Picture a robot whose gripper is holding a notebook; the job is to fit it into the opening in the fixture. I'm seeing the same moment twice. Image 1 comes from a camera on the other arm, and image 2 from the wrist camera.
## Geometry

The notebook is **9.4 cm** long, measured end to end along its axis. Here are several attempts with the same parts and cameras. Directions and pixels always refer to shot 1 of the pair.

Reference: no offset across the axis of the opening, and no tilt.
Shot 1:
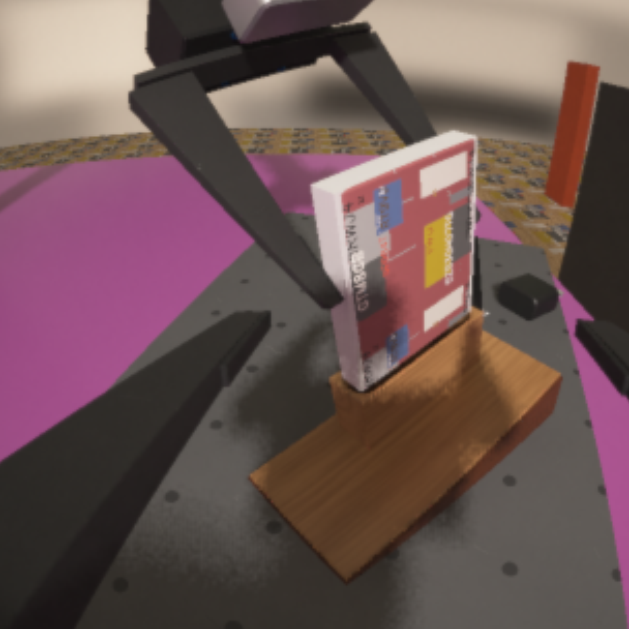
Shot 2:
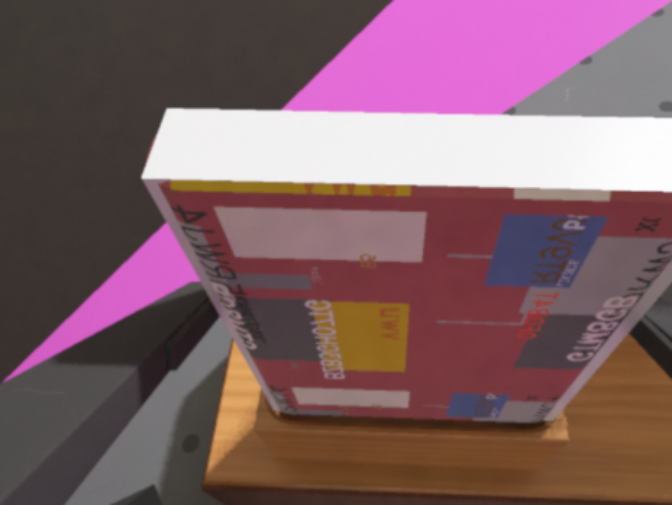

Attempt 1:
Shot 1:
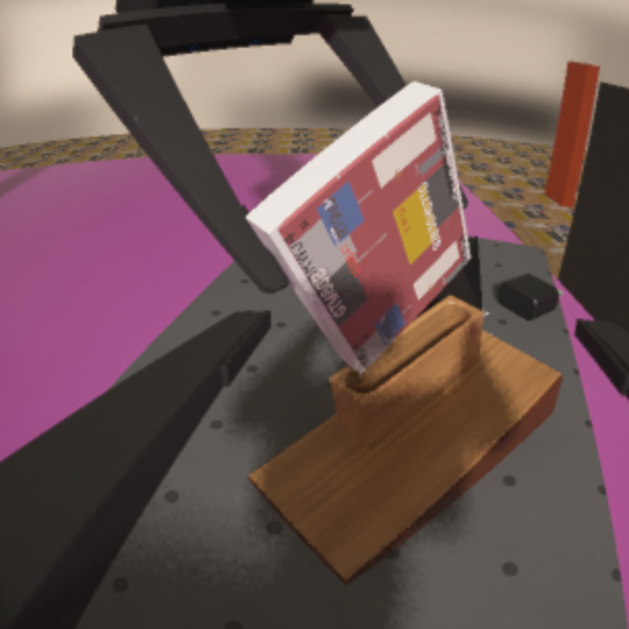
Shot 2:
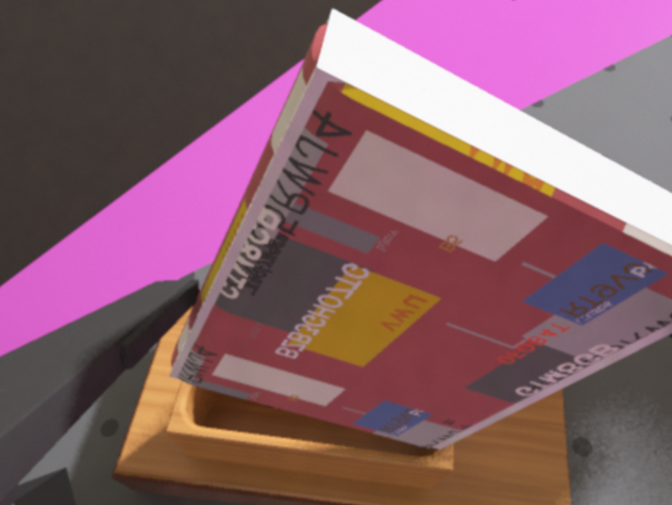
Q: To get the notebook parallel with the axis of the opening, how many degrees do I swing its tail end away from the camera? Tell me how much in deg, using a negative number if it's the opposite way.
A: 18.8
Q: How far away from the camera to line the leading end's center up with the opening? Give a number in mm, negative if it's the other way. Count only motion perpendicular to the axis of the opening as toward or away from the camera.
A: -1
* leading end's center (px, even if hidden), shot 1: (408, 305)
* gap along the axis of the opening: 23 mm

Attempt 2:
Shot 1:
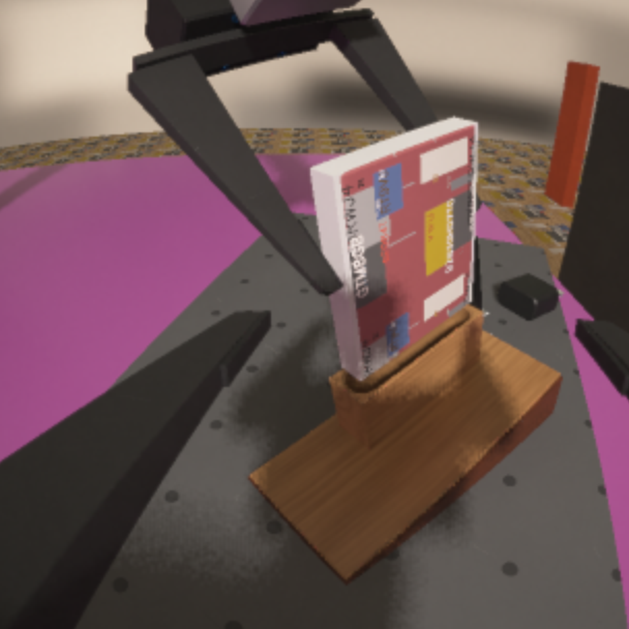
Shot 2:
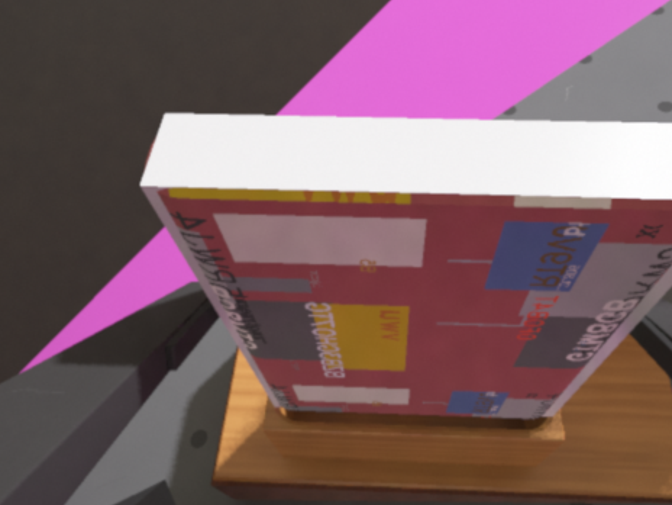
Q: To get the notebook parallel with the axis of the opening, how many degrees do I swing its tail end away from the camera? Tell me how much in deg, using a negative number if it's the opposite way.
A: 0.0
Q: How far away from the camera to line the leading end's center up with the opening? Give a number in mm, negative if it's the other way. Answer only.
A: -1
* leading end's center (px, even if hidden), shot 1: (411, 331)
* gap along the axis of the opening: 7 mm

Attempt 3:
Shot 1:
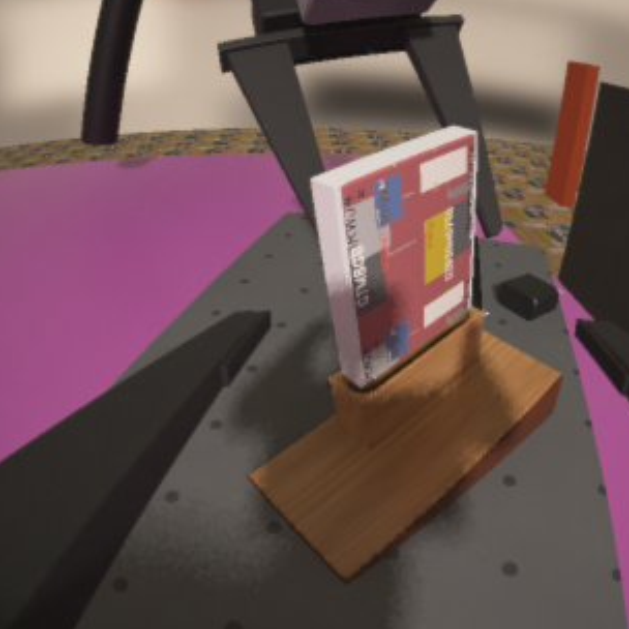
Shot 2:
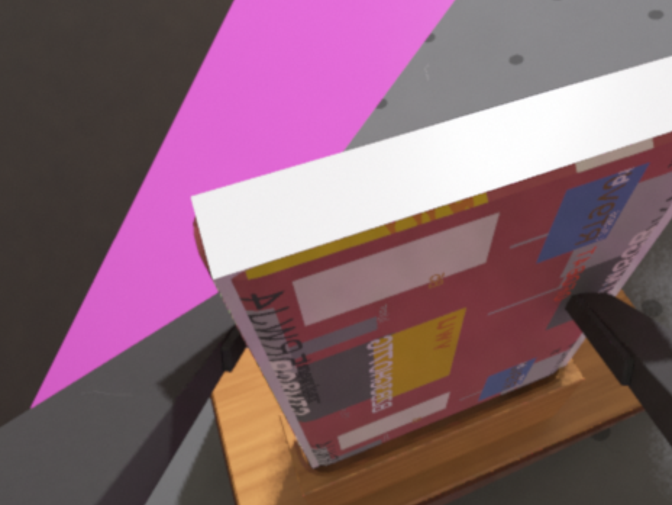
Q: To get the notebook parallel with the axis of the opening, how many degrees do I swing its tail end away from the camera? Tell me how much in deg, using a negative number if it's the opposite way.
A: 0.0
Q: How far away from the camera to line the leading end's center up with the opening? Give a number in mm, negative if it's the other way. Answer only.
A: 0
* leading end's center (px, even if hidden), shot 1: (411, 337)
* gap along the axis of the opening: 3 mm

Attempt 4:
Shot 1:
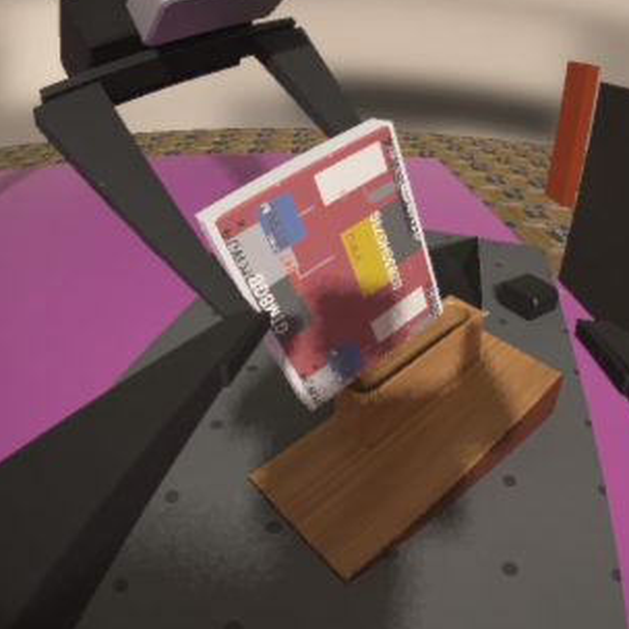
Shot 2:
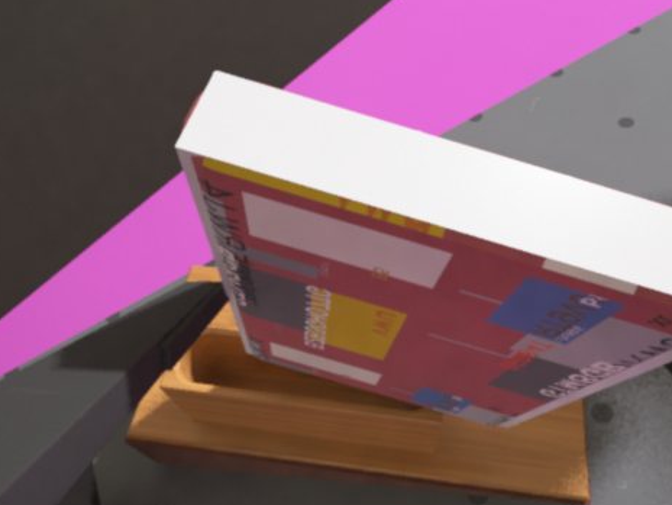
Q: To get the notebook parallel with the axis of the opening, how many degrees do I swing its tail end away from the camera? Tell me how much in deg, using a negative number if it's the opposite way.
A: 1.0
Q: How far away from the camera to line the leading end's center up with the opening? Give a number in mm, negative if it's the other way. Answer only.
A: 15
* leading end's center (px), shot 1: (373, 352)
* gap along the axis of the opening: 10 mm
